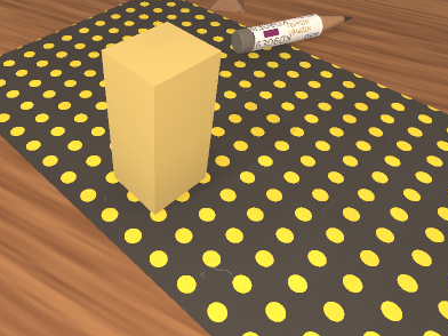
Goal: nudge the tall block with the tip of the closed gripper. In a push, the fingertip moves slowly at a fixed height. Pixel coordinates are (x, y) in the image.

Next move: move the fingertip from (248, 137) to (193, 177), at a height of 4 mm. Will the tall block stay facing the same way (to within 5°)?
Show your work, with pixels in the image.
In the image, it goes mostly left.
The center of mass is at (160, 122). Projected to the push's height, it's at (160, 171).
The push's line passes below the center of mass.
Pushing left, below the center of mass, turns it clockwise.
Answer: No
